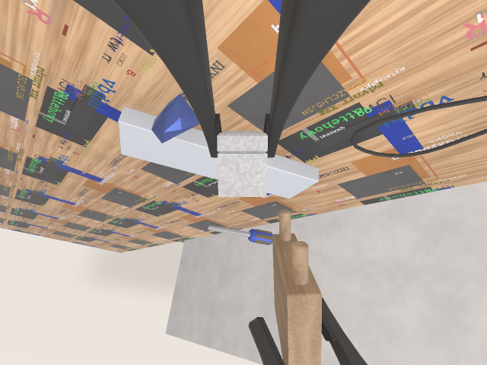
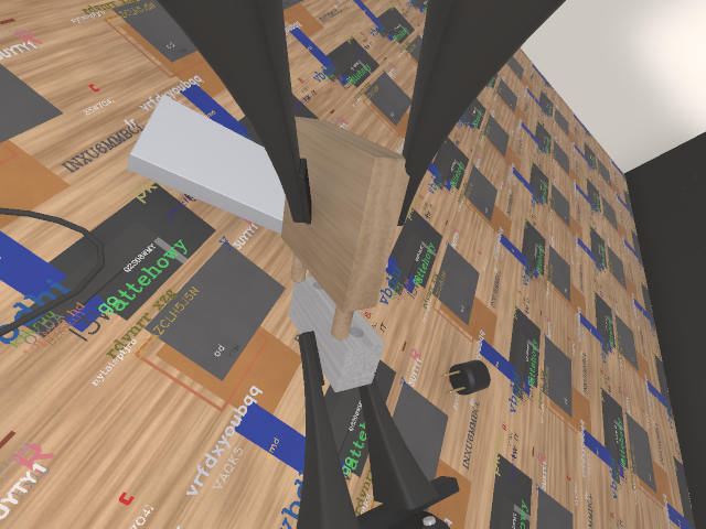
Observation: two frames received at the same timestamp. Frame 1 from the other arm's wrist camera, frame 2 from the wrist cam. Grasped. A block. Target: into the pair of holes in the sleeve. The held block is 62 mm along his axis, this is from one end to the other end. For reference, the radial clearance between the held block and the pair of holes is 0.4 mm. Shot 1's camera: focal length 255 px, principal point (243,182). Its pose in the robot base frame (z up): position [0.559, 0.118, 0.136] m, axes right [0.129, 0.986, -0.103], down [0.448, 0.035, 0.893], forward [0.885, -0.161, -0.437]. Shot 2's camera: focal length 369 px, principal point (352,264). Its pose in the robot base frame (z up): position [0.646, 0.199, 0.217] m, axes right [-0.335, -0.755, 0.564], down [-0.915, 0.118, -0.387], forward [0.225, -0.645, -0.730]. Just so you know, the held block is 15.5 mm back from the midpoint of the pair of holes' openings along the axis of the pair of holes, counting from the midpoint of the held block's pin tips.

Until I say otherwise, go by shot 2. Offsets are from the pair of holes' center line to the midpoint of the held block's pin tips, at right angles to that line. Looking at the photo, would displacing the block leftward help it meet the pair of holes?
No

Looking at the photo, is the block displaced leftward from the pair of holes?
Yes

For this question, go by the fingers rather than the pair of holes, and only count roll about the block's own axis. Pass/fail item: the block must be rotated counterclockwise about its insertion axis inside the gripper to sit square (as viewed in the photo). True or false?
False

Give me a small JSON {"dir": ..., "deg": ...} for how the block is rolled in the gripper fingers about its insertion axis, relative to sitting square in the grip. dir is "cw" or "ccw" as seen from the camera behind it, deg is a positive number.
{"dir": "ccw", "deg": 30}

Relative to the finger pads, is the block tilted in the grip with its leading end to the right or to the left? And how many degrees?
Left, 9 deg

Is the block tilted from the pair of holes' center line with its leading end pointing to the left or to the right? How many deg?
Right, 3 deg

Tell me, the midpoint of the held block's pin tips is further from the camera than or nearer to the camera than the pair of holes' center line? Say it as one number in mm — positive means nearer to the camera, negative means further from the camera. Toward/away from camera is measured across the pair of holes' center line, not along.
26.0

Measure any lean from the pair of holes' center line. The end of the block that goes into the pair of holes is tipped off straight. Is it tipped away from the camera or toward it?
away

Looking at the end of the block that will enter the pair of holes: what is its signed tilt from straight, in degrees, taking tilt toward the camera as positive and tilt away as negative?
-2°
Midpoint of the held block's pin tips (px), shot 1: (291,224)
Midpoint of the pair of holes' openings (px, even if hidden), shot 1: (242,181)
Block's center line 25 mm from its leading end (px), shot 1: (291,276)
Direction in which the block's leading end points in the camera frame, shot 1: [-0.05, -0.98, -0.21]
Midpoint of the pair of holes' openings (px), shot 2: (336,307)
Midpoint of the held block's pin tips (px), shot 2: (316,304)
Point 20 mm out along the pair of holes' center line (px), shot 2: (346,269)
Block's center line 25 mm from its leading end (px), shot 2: (326,245)
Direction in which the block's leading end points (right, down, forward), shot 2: [-0.18, 0.87, 0.46]
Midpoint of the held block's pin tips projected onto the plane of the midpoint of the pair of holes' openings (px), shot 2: (309,337)
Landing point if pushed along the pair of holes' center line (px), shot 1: (292,190)

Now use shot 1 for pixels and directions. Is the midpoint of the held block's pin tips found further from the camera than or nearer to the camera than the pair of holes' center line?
Nearer

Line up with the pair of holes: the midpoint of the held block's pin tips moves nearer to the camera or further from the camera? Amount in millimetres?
Further, 15.2 mm
